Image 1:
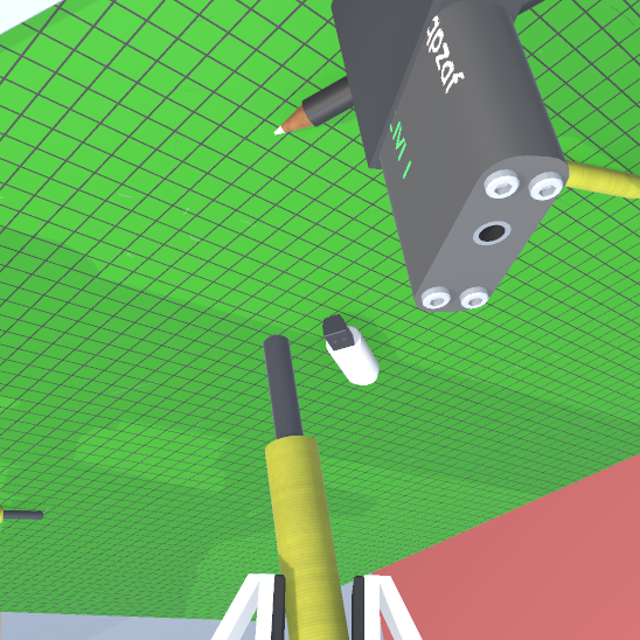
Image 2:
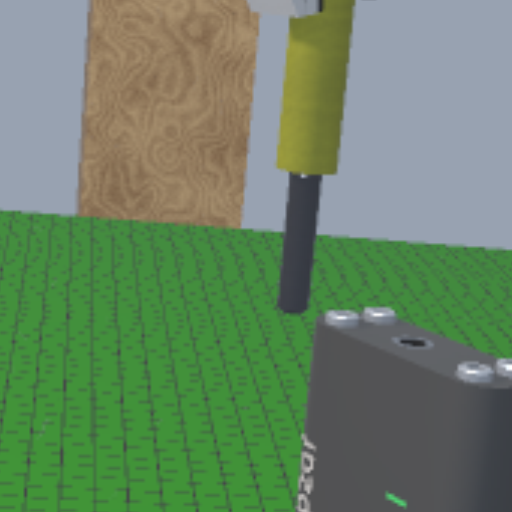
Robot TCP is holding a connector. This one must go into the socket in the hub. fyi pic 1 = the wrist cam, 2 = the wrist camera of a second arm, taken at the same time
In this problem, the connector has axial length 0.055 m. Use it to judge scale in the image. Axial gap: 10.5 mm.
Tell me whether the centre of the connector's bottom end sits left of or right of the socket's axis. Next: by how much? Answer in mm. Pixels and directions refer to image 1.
Left, 36 mm

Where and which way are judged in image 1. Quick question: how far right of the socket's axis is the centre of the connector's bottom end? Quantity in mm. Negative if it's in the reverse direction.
-36
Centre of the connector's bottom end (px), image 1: (275, 339)
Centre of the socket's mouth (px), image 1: (491, 233)
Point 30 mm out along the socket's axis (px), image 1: (544, 401)
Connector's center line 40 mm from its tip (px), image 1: (313, 601)
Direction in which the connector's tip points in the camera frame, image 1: [-0.18, -0.85, 0.49]
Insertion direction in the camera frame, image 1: [-0.18, -0.85, 0.49]
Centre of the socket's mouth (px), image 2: (413, 342)
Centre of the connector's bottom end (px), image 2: (292, 311)
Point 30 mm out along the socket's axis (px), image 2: (438, 136)
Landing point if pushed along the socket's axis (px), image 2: (284, 391)
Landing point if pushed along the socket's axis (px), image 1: (267, 282)

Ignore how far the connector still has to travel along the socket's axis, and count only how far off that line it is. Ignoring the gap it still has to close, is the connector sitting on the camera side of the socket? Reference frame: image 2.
Yes

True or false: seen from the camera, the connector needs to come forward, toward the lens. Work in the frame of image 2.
False

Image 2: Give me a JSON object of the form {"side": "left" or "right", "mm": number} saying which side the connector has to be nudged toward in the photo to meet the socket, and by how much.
{"side": "right", "mm": 17}
